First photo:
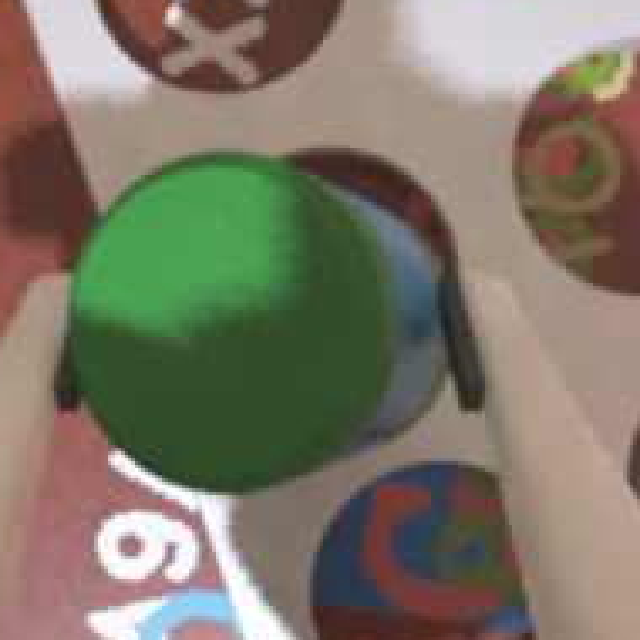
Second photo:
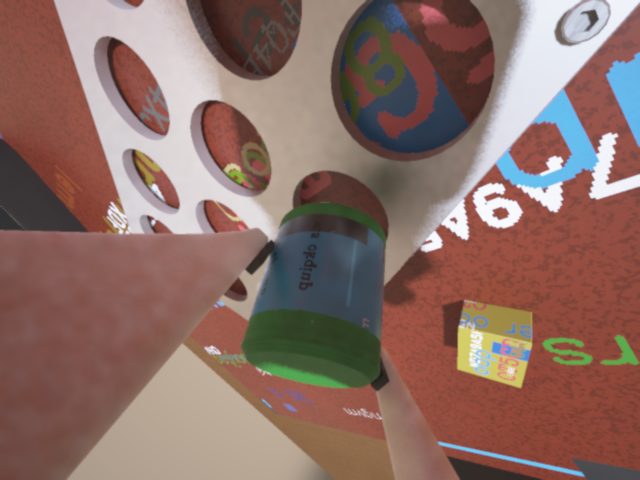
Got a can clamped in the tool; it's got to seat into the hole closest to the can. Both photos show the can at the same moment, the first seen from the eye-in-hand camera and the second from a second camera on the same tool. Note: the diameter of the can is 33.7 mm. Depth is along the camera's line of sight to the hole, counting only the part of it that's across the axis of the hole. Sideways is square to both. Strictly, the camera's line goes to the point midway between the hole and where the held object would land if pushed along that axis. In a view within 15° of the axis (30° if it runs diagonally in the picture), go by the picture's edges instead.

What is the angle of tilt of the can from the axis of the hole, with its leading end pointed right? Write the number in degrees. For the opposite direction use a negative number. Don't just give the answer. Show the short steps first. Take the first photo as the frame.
Leading end at (335, 328)
30 mm back along its center line: (252, 324)
If it were straight, that would be at (354, 315)
The difference has a component of 101.6 px left
At about 9.49 px/mm, that's 101.6 / 9.49 = 10.7 mm
Its rear end leans asin(10.7 / 30) = 21° that way, so its leading end points right
=> 21
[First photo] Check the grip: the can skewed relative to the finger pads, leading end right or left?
Right
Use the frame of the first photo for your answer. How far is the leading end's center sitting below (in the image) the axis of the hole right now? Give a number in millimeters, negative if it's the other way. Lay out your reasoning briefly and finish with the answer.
Leading end at (335, 328), hole at (329, 276)
Gap along the axis ≈ 15.7 mm
Pushed straight in, it lands at (328, 333)
Its miss has a component of 57.1 px down in the image
Scale that way ≈ 6.62 px/mm
Offset = 57.1 / 6.62 = 8.6 mm
=> 8.6
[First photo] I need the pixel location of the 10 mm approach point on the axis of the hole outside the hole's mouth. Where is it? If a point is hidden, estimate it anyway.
(333, 269)
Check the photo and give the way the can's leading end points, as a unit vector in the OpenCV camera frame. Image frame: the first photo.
[0.36, 0.01, 0.93]
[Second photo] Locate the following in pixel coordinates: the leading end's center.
(332, 234)
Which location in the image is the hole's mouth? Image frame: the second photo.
(337, 219)
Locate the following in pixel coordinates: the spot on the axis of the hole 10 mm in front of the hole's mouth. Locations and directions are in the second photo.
(325, 234)
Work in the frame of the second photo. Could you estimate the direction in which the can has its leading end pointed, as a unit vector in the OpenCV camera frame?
[0.17, -0.80, 0.58]
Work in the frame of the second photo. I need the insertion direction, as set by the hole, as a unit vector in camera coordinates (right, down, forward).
[0.47, -0.60, 0.65]
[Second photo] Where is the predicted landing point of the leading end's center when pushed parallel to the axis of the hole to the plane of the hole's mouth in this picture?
(351, 208)
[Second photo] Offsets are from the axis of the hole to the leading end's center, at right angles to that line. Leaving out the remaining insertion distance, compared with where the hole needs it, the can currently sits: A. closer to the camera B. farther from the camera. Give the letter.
A
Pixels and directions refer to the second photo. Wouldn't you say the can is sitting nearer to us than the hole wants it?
Yes
